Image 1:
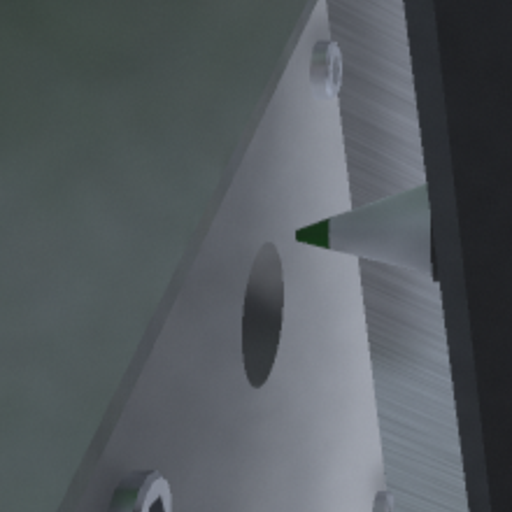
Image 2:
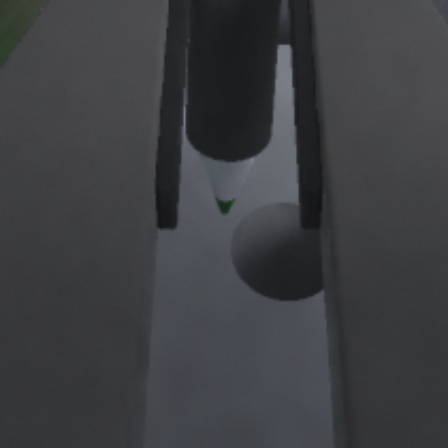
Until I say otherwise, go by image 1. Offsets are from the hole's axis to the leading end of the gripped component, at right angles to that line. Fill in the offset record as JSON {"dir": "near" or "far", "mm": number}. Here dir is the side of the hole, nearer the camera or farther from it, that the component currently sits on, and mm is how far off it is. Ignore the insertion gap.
{"dir": "near", "mm": 2}
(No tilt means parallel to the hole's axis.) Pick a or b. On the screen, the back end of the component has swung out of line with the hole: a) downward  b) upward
b
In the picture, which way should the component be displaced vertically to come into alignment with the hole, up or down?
Down
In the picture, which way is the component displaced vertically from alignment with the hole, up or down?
Up
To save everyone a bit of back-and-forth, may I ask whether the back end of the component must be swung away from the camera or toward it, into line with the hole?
Toward
